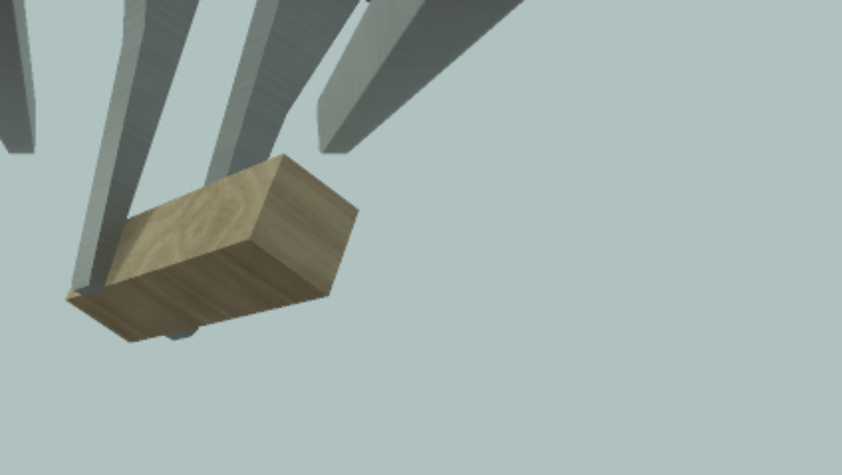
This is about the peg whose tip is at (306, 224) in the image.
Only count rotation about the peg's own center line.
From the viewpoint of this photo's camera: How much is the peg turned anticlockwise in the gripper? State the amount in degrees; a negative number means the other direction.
-7
